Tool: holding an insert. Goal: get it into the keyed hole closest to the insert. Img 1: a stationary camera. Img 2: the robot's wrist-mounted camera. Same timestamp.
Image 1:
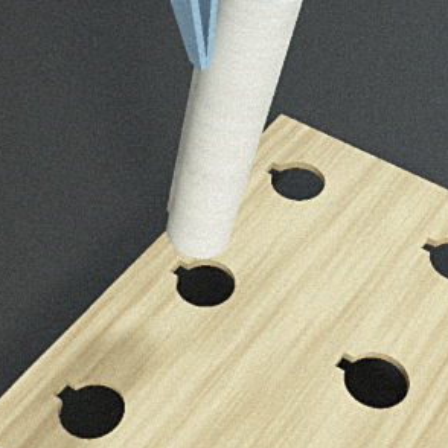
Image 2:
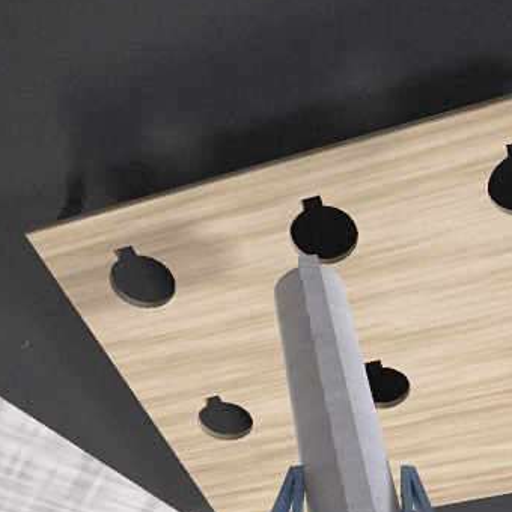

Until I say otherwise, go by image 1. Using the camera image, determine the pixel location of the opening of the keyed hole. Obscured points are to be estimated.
[205, 283]
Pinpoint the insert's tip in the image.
[197, 234]
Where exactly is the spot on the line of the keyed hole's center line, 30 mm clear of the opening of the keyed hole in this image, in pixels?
[204, 215]
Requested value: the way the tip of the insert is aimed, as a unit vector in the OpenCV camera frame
[-0.18, 0.55, 0.82]
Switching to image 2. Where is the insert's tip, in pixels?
[309, 292]
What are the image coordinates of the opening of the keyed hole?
[323, 235]
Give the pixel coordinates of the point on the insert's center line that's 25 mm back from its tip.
[323, 364]
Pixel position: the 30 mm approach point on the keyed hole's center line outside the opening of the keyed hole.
[320, 303]
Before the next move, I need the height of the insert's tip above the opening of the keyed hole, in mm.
25
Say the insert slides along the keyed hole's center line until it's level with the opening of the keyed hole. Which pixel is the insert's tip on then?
[312, 237]
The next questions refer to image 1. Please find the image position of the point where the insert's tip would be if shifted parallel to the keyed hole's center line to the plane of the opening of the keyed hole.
[199, 288]
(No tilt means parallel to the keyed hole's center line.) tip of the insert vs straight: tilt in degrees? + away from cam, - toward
-2°
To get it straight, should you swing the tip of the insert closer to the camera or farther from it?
farther
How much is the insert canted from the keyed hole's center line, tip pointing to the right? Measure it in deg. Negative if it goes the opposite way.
-11
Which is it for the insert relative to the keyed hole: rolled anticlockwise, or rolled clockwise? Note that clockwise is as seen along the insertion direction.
Clockwise
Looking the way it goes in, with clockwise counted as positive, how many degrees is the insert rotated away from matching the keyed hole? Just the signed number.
+17
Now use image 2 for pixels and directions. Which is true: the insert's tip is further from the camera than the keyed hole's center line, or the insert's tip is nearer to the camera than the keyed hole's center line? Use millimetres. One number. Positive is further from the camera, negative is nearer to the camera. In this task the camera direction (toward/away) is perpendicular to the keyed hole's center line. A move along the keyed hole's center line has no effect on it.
1
